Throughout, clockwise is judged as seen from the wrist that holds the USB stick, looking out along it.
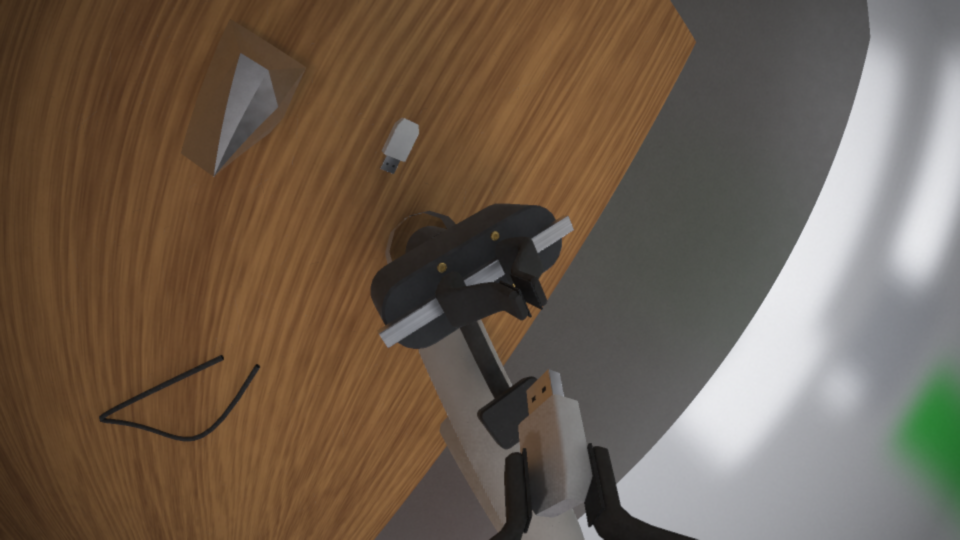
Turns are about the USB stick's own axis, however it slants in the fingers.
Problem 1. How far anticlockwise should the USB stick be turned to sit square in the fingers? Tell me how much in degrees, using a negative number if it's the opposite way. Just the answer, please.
30
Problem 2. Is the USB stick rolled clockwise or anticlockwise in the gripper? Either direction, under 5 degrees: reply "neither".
Clockwise
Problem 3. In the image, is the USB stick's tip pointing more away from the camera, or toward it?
Away
